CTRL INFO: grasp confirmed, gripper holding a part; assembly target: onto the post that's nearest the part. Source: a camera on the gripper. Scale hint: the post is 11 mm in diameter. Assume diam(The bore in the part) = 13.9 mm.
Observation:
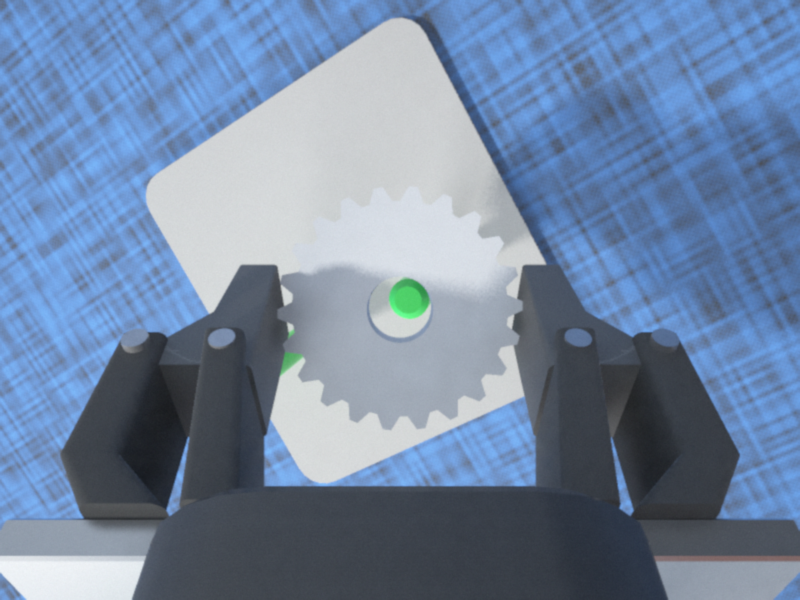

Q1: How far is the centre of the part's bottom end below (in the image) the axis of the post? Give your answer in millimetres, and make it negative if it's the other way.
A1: -3
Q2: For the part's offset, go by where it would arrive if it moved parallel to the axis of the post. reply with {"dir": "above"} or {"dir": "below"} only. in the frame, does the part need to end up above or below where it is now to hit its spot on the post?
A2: {"dir": "below"}
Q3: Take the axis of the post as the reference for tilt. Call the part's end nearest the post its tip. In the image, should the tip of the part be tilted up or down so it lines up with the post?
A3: up
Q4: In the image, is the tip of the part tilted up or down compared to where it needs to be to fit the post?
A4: down
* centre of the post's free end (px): [407, 300]
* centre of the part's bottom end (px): [400, 306]
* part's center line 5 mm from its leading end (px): [400, 308]
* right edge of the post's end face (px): [421, 300]
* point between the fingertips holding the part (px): [400, 301]
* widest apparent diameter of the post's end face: 28 px
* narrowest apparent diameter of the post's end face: 27 px
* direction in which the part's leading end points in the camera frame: [0.00, -0.06, 1.00]
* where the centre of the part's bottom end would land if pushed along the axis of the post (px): [416, 288]
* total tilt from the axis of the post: 12.9°
